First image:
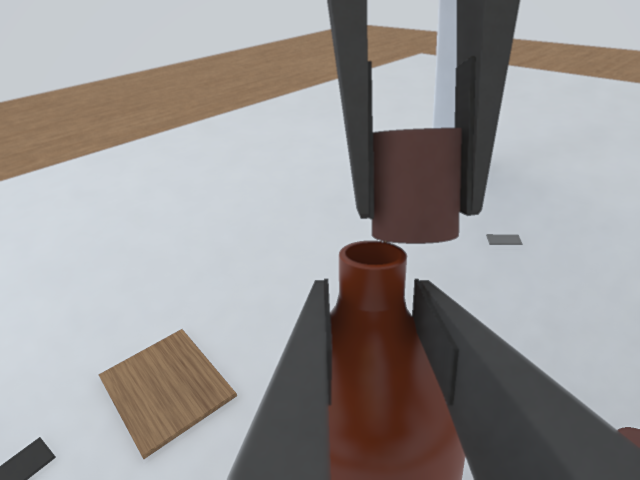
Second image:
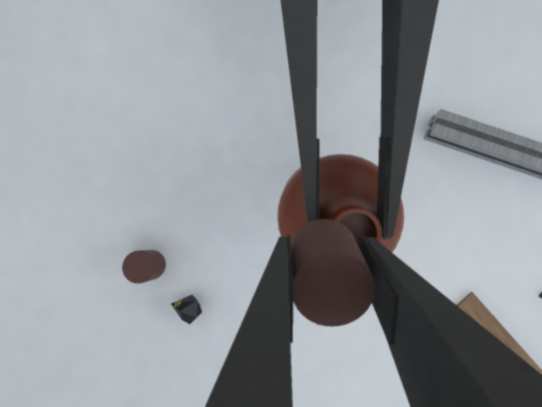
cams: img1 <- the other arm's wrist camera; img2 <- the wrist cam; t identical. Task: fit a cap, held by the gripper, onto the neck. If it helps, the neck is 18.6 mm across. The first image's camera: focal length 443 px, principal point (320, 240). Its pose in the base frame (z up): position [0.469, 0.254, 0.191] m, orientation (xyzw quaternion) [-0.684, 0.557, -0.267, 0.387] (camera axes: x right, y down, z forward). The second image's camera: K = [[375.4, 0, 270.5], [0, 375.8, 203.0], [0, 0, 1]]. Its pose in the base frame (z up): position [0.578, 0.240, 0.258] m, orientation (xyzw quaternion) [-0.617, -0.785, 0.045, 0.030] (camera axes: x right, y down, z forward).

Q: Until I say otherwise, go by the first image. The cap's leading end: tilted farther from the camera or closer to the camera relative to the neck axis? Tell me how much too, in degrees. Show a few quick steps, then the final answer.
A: If it were straight, the cap would be seen about 68° from end-on
It's seen about 80° from end-on
Its back end leans 80 - 68 = 12° farther from the camera, so its leading end points closer to the camera
So: Closer, 12 deg
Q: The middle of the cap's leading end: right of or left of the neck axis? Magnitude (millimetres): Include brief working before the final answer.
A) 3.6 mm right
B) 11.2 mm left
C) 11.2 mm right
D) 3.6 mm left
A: Leading end at (414, 235), neck at (372, 253)
Gap along the axis ≈ 2.6 mm
Pushed straight on, it lands at (413, 244)
Its miss has a component of 40.6 px right
Scale that way ≈ 3.64 px/mm
Offset = 40.6 / 3.64 = 11.2 mm
So: C
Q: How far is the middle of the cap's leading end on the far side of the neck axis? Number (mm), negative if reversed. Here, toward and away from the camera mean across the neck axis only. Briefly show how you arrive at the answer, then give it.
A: The first image: leading end at (414, 235), neck at (372, 253)
The second image: leading end at (323, 250), neck at (356, 233)
Let g be the gap along the axis, d the offset away from the first image's camera, and s the offset to the right in the first image
s ≈ 11.2 mm
In the first image it looks 5.3 mm out along the axis: 0.91 g + 0.41 d - 0.02 s = 5.3
In the second image it looks 12.8 mm across the axis (down is positive): 0.82 d + 0.58 s = 12.8
Solving: g = 2.6 mm, d = 7.7 mm
So: 7.7
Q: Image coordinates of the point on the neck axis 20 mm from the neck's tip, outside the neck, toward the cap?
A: (375, 181)
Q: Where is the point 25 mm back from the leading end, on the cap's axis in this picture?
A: (414, 145)
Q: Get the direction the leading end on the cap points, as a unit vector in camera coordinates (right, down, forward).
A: [0.04, 0.98, 0.19]
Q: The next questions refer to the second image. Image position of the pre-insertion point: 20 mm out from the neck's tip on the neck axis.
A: (367, 243)
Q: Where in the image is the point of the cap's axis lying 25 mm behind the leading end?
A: (331, 284)
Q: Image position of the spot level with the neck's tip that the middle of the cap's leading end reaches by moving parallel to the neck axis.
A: (322, 248)
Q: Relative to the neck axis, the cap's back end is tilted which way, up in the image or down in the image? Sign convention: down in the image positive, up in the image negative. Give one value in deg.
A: 12
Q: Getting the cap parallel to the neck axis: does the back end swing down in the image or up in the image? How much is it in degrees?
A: Up, 12 deg
